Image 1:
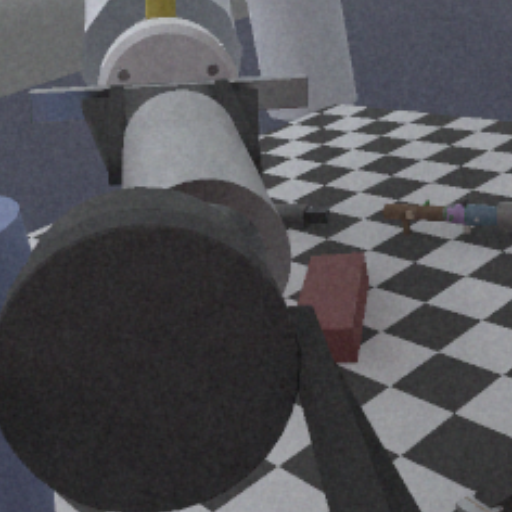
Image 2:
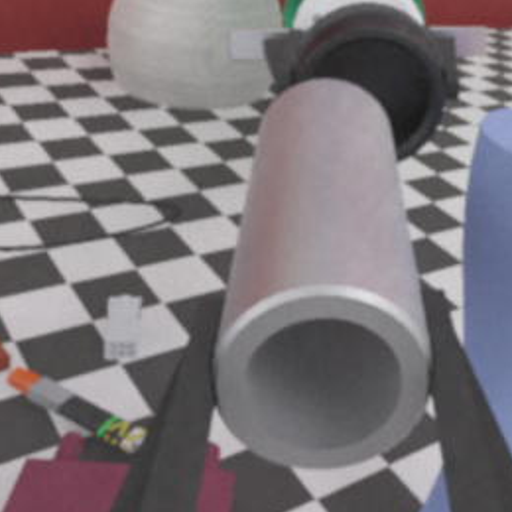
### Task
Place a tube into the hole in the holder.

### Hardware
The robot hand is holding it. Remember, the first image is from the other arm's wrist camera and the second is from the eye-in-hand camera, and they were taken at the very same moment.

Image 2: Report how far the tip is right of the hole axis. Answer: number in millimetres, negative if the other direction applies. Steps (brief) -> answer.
Tip at [325, 141], hole at [370, 101]
Gap along the axis ≈ 23.4 mm
Pushed straight in, it lands at [325, 108]
Its miss has a component of 45.3 px left
Scale that way ≈ 3.51 px/mm
Offset = 45.3 / 3.51 = 12.9 mm
Final answer: -12.9

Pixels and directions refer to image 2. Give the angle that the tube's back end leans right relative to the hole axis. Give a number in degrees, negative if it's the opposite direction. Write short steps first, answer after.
Tip at [325, 141]
50 mm back along its center line: [324, 242]
If it were straight, that would be at [324, 242]
The difference has a component of 0.0 px left
At about 4.98 px/mm, that's 0.0 / 4.98 = 0.0 mm
Its back end leans asin(0.0 / 50) = 0° that way
Final answer: 0

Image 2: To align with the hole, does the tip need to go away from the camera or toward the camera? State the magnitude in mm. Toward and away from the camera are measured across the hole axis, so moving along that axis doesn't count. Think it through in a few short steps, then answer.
Image 2: tip at [325, 141], hole at [370, 101]
Image 1: tip at [206, 262], hole at [143, 306]
Let g be the gap along the axis, d the offset away from image 2's camera, and s the offset to the right in image 2
s ≈ -12.9 mm
In image 2 it looks 8.9 mm out along the axis: 0.36 g + 0.93 d + 0.07 s = 8.9
In image 1 it looks 8.0 mm out along the axis: 0.41 g - 0.91 d + 0.03 s = 8.0
Solving: g = 23.6 mm, d = 1.4 mm
Final answer: toward, 1.4 mm
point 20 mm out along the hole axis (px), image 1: [141, 263]
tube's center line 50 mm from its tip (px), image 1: [189, 187]
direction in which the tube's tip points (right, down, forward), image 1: [0.06, 0.17, -0.98]
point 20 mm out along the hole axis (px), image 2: [374, 128]
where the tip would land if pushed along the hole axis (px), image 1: [217, 312]
